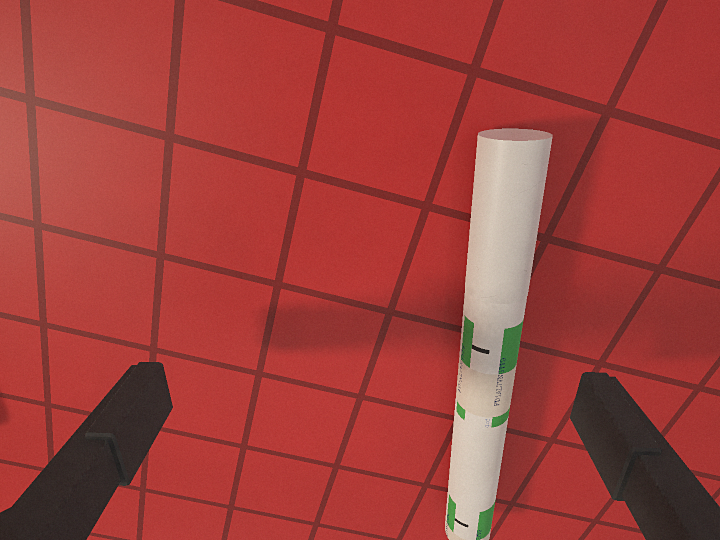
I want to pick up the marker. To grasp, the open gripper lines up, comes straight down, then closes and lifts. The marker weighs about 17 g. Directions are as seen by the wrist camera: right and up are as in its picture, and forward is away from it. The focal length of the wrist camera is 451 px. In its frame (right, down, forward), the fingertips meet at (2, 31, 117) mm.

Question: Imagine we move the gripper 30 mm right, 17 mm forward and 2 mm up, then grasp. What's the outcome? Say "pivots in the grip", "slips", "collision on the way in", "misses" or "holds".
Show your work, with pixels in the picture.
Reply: Open fingertips: (294, 365) and (650, 373)
Their height above the table: 7 mm
Way in: clear.
The fingers overlap it by 9 mm from their tips.
Width at the pads: 15 mm
Once gripped, the pads press on it head-on.
Weight: about 17 g
Center of mass: (485, 376), 2 mm horizontally from the middle of where it's gripped
The pads can hold that.
Answer: holds
